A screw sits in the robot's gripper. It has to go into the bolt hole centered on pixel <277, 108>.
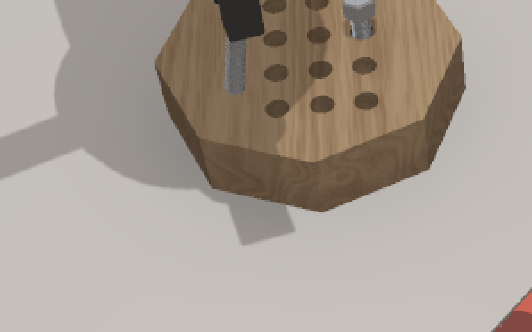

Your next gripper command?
Tilt the screw's back end 11.8 deg to the left and 3.0 deg toward the viewer, pivoting on its tip. Move the screw 11 mm to the right. Then slide it straight in.

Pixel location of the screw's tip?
[234, 88]

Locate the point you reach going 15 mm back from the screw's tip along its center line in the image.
[236, 46]

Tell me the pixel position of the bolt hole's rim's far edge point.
[275, 99]

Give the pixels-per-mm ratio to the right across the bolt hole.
3.4

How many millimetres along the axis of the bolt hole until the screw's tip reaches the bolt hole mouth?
11 mm

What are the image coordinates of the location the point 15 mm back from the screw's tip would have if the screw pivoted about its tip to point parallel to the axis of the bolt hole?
[225, 49]

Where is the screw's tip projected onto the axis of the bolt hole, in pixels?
[271, 80]
